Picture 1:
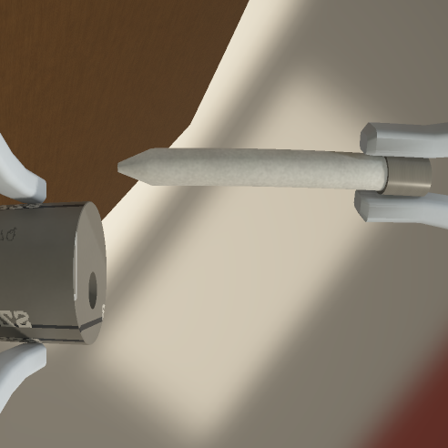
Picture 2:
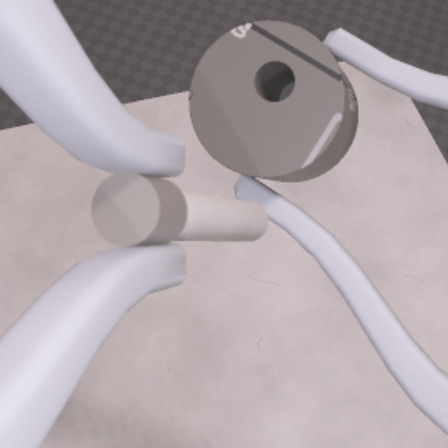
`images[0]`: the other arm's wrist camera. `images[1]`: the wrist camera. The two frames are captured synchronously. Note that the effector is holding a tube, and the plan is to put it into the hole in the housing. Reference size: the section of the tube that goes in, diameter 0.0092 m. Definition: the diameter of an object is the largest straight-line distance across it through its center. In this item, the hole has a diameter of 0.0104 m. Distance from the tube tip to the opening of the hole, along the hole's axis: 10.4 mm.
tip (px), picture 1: [118, 167]
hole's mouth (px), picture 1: [92, 290]
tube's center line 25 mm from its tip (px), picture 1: [220, 167]
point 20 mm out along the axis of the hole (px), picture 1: [164, 290]
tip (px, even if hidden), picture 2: [257, 222]
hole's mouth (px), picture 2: [274, 81]
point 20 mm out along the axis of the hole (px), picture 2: [258, 68]
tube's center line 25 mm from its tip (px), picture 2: [228, 219]
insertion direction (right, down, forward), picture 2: [0.24, 0.02, 0.97]
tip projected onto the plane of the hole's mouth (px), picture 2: [266, 221]
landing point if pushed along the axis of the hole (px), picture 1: [77, 169]
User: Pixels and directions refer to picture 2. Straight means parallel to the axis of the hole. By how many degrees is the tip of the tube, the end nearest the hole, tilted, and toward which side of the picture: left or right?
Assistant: 2° to the right
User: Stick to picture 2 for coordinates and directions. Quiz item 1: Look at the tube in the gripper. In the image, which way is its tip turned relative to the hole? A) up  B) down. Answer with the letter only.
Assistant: B
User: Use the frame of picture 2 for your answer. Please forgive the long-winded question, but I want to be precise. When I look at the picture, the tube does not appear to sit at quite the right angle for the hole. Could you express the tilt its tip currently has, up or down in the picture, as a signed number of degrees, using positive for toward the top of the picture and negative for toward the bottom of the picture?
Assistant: -2°
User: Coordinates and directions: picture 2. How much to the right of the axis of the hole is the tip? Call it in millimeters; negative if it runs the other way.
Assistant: -2.2
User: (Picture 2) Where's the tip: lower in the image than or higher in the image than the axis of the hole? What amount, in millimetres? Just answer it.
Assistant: 35.0 mm lower
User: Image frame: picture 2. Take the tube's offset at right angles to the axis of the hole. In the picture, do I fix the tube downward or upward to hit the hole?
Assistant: Fix it upward in the picture.
